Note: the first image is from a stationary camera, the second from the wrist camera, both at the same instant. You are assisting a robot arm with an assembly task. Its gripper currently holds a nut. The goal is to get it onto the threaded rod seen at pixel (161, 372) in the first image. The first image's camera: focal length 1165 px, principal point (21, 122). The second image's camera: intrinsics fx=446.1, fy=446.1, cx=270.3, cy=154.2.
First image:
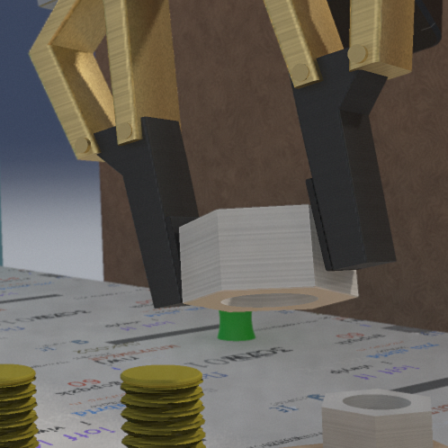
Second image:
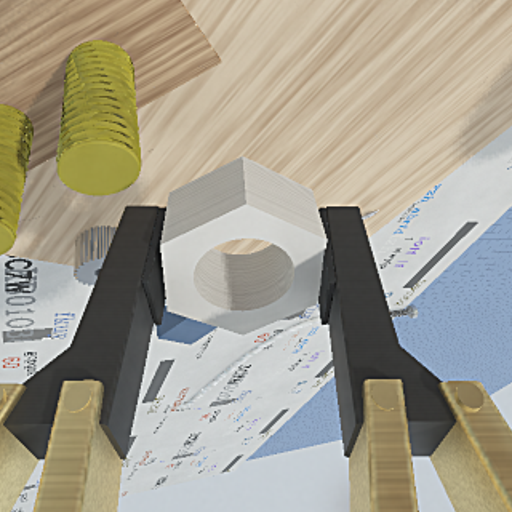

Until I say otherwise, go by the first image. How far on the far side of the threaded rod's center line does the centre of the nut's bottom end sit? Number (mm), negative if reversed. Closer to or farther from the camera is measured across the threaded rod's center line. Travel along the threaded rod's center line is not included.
-23.3

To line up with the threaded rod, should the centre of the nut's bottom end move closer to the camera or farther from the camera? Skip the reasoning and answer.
farther

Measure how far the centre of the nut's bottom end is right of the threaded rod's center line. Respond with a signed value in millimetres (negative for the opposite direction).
29.4

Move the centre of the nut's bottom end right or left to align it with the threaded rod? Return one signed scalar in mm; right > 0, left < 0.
-29.4

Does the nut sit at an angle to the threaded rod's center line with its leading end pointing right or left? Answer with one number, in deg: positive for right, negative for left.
1

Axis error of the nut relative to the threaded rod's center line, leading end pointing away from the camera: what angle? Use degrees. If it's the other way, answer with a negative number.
-17

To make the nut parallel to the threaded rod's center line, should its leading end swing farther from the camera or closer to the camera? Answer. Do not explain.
farther
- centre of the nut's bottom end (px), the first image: (269, 300)
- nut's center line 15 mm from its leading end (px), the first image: (265, 243)
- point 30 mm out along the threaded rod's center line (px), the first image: (157, 265)
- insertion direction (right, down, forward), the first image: [0.04, 1.00, -0.01]
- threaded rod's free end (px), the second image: (99, 171)
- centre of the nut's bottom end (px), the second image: (241, 222)
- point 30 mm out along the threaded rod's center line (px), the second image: (98, 258)
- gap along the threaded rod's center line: 23.2 mm
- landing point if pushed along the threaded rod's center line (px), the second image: (226, 164)
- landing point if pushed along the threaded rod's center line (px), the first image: (272, 390)

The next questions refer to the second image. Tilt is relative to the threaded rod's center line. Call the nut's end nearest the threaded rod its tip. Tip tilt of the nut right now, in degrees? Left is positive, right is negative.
-10°

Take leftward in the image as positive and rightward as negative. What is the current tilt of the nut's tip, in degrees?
-10°
